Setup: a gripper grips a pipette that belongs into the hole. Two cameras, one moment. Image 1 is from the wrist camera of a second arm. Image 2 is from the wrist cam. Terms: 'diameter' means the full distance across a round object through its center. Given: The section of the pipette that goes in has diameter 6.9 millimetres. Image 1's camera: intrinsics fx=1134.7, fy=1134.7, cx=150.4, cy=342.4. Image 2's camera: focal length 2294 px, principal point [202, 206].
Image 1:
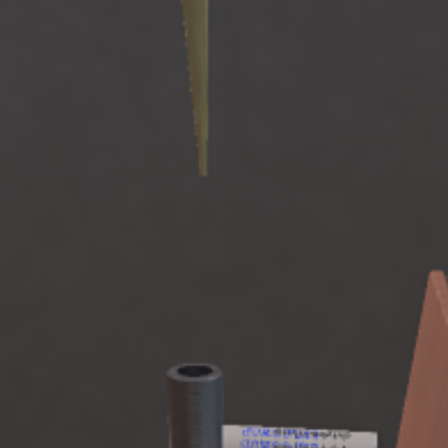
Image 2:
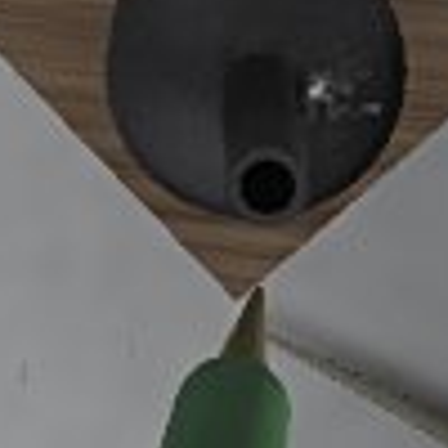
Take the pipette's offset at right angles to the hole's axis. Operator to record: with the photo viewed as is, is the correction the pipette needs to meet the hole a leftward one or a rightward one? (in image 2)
Rightward

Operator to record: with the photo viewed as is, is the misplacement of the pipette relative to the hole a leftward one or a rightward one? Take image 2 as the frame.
Leftward

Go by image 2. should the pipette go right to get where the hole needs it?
yes

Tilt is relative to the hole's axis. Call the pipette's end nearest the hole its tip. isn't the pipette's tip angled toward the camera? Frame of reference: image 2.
no

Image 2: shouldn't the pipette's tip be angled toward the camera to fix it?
yes

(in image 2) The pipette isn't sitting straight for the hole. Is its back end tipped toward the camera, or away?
Toward

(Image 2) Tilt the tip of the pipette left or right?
Left
